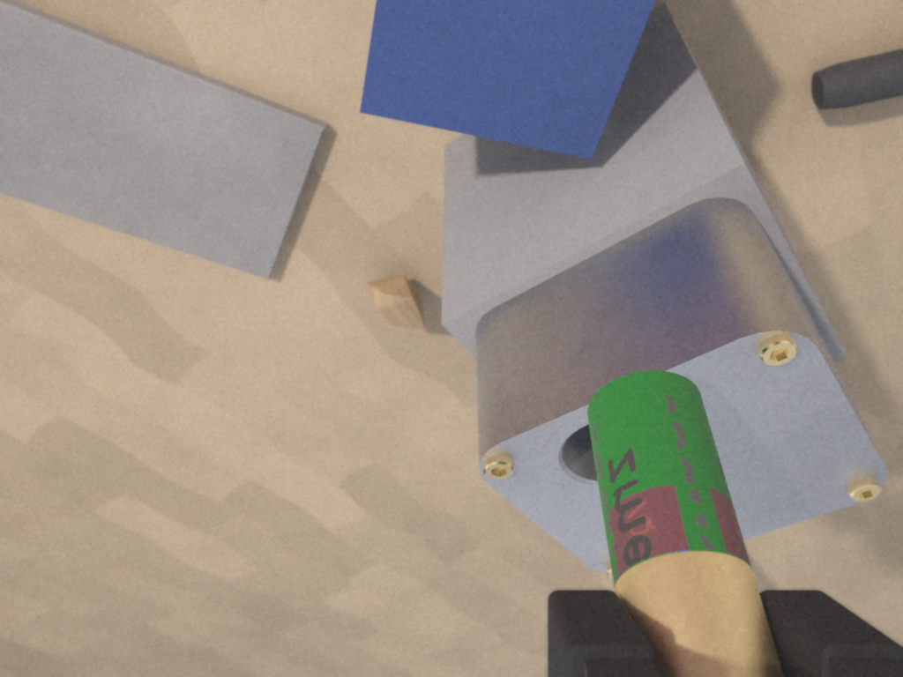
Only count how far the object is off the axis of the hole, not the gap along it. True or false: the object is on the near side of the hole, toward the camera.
True
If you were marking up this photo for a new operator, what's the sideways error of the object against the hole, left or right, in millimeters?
Right, 6.1 mm
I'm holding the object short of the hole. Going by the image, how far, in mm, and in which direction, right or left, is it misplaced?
6.1 mm, right
